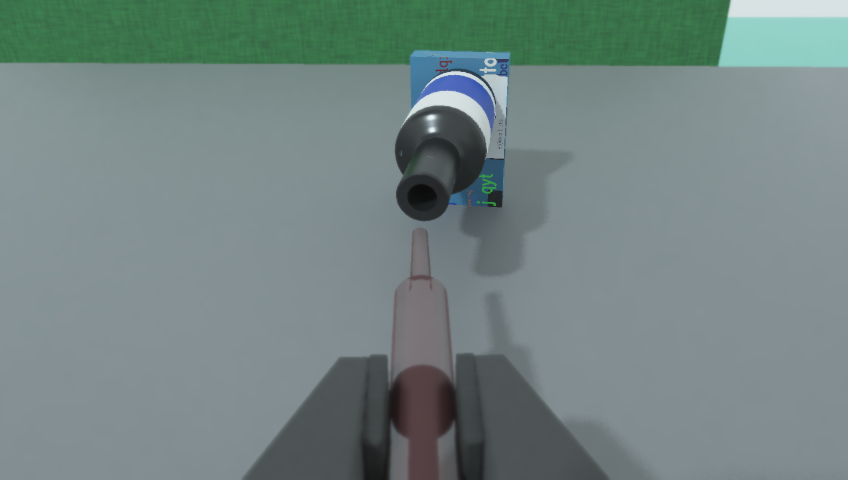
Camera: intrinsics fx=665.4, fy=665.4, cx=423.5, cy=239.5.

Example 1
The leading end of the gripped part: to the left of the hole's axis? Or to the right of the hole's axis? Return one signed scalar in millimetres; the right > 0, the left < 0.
2.3

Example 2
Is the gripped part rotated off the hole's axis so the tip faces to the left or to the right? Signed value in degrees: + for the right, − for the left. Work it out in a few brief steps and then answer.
Tip at (419, 234)
50 mm back along its center line: (422, 397)
If it were straight, that would be at (360, 398)
The difference has a component of 57.0 px to the right
At about 7.21 px/mm, that's 57.0 / 7.21 = 7.9 mm
Its back end leans asin(7.9 / 50) = 9° that way, so its tip points to the left
So: -9

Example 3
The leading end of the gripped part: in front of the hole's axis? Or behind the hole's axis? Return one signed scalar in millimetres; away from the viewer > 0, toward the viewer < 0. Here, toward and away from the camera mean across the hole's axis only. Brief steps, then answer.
Tip at (419, 234), hole at (422, 197)
Gap along the axis ≈ 9.9 mm
Pushed straight in, it lands at (427, 213)
Its miss has a component of 12.8 px away from the viewer
Scale that way ≈ 4.14 px/mm
Offset = 12.8 / 4.14 = 3.1 mm
So: 3.1

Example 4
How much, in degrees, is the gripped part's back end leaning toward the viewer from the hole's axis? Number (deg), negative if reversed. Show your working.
Tip at (419, 234)
50 mm back along its center line: (422, 397)
If it were straight, that would be at (360, 398)
The difference has a component of 18.5 px toward the viewer
At about 5.44 px/mm, that's 18.5 / 5.44 = 3.4 mm
Its back end leans asin(3.4 / 50) = 4° that way, so its tip points away from the viewer
So: 4

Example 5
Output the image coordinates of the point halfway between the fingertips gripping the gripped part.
(422, 398)

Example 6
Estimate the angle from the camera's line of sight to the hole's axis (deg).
26

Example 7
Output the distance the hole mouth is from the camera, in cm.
14.4 cm
